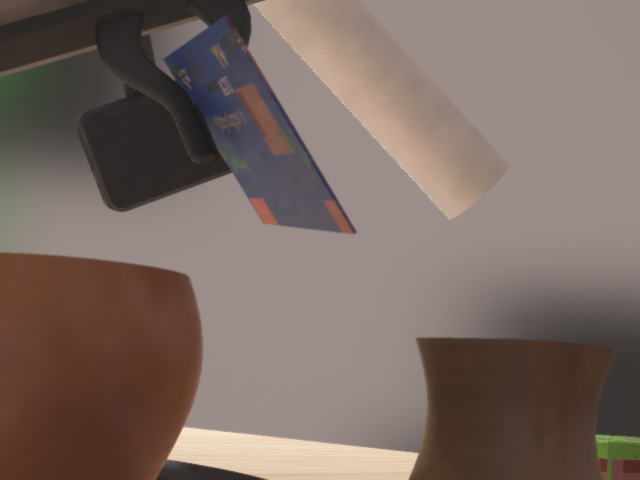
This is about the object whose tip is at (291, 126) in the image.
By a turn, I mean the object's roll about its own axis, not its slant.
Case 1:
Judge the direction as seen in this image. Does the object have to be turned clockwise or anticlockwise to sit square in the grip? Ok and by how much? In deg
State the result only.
14° clockwise

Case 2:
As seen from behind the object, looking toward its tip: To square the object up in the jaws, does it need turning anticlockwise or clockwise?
anticlockwise
